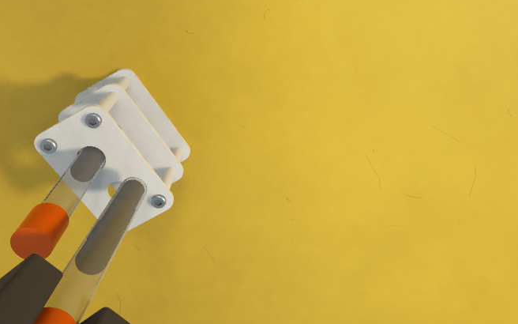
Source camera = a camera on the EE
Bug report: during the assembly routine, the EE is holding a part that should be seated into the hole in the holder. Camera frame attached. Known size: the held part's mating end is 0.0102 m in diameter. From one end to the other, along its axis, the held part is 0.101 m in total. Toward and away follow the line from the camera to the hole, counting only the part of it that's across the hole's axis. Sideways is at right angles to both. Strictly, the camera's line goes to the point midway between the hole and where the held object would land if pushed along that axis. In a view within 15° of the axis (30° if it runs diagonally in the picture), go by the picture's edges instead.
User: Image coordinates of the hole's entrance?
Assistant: (120, 193)

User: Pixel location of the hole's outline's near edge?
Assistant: (125, 182)

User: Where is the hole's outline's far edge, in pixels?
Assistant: (115, 203)

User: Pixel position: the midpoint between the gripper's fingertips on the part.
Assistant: (54, 312)

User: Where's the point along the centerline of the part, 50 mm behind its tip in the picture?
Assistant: (96, 251)

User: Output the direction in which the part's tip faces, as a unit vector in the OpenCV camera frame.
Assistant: [-0.12, -0.25, 0.96]

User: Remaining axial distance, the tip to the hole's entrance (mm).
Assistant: 10.2 mm

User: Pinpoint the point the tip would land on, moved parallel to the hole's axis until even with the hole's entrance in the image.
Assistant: (140, 175)

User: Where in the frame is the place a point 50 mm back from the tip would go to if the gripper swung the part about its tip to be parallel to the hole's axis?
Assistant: (93, 272)

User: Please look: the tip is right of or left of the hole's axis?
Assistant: right

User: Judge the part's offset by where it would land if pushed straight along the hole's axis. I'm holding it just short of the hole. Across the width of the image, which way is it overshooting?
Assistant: To the right.

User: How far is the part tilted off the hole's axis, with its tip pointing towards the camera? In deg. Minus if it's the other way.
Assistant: -8

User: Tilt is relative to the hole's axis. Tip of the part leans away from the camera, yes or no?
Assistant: Yes

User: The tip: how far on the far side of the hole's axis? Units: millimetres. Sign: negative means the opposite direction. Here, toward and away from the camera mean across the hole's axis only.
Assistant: -11.3

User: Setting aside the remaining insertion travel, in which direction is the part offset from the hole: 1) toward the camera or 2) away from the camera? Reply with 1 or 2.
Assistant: 1

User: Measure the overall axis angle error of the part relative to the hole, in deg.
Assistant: 9°
